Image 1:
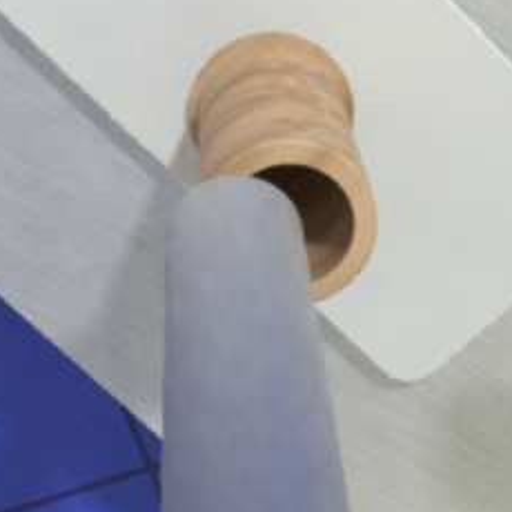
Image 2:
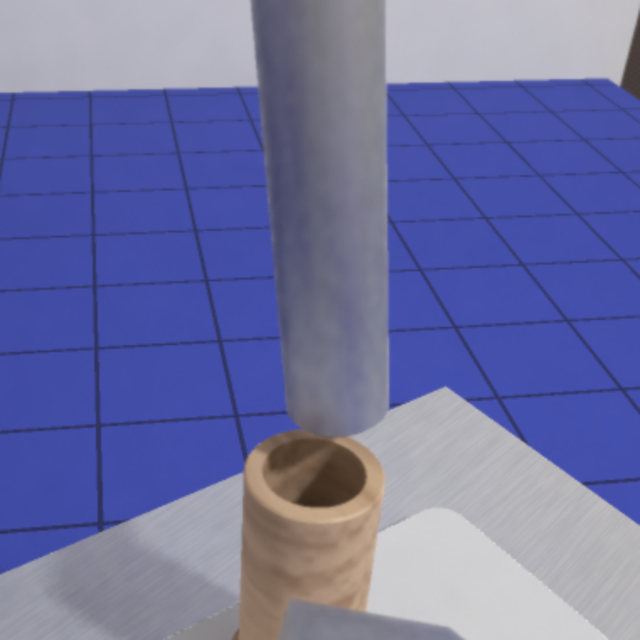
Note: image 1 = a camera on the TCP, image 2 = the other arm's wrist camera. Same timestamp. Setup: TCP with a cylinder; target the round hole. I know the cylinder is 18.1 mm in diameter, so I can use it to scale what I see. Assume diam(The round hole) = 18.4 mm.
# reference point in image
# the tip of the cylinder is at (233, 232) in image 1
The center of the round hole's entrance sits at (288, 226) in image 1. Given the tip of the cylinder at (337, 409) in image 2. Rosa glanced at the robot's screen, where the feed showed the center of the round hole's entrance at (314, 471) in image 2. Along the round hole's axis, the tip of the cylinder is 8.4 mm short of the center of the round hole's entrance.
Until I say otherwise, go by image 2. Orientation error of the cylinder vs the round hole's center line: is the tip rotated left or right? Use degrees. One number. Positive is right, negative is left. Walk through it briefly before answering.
Tip at (337, 409)
50 mm back along its center line: (324, 138)
If it were straight, that would be at (365, 138)
The difference has a component of 40.7 px left
At about 6.85 px/mm, that's 40.7 / 6.85 = 5.9 mm
Its back end leans asin(5.9 / 50) = 7° that way, so its tip points right
=> 7
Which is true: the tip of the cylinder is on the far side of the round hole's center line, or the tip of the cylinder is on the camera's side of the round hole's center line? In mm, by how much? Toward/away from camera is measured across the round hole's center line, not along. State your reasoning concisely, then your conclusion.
Image 2: tip at (337, 409), round hole at (314, 471)
Image 1: tip at (233, 232), round hole at (288, 226)
Let g be the gap along the axis, d the offset away from image 2's camera, and s the offset to the right in image 2
s ≈ 3.0 mm
In image 2 it looks 11.3 mm out along the axis: 0.75 g + 0.66 d - 0.01 s = 11.3
In image 1 it looks -7.3 mm across the axis (right is positive): -1.0 d + 0.09 s = -7.3
Solving: g = 8.4 mm, d = 7.6 mm
=> Far side, 7.6 mm
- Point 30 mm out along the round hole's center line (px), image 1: (303, 322)
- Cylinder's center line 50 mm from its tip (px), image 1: (252, 479)
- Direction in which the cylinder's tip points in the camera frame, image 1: [-0.02, -0.39, 0.92]
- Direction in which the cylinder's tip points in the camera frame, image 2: [0.10, 0.82, 0.57]
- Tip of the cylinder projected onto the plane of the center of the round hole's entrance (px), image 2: (333, 446)
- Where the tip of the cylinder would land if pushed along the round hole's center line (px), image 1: (232, 209)
